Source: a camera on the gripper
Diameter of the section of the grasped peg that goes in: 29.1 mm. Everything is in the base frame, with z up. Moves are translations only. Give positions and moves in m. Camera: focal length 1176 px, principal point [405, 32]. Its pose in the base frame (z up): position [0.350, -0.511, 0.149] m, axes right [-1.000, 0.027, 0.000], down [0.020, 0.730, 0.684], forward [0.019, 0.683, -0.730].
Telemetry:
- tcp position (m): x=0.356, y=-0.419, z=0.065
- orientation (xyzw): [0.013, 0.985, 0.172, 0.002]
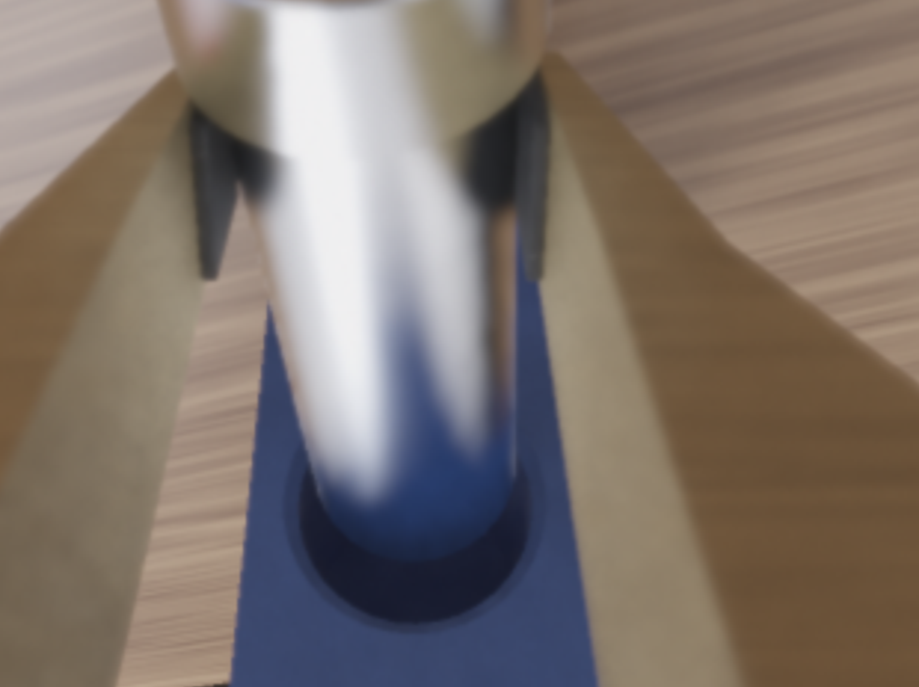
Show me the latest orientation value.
[0.013, 0.985, 0.172, 0.002]

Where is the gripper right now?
x=0.356, y=-0.419, z=0.065

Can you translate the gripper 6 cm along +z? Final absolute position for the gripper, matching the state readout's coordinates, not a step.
x=0.356, y=-0.419, z=0.125

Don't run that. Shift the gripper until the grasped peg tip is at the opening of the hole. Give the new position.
x=0.356, y=-0.416, z=0.068
